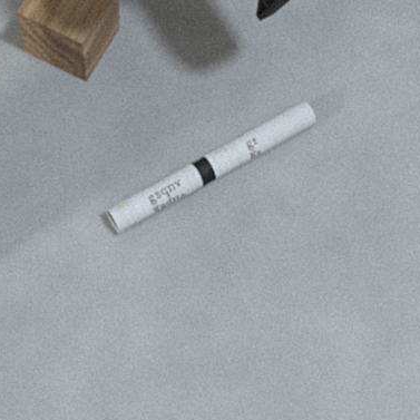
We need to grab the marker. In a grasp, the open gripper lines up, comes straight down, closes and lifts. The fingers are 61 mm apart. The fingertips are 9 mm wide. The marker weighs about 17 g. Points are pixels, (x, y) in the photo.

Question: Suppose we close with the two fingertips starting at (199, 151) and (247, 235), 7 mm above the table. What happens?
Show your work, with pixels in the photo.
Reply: Way in: clear.
The fingers overlap it by 9 mm from their tips.
Width at the pads: 15 mm
Once gripped, the pads press on it head-on.
Weight: about 17 g
Center of mass: (212, 166), 2 mm horizontally from the middle of where it's gripped
The pads can hold that.
Answer: It's held firmly, and lifts cleanly.
